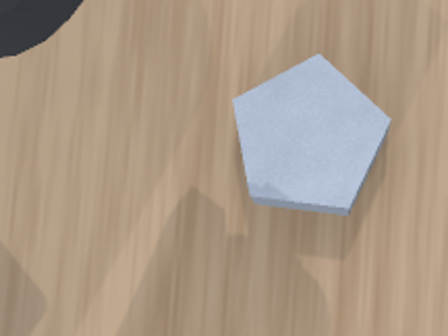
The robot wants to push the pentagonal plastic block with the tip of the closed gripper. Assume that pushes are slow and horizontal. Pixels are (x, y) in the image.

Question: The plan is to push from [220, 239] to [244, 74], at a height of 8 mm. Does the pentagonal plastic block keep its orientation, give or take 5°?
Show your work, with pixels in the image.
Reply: In the image, it goes mostly up.
The center of mass is at [309, 140].
The push's line passes left of the center of mass.
Pushing up, left of the center of mass, turns it clockwise.
Answer: No.
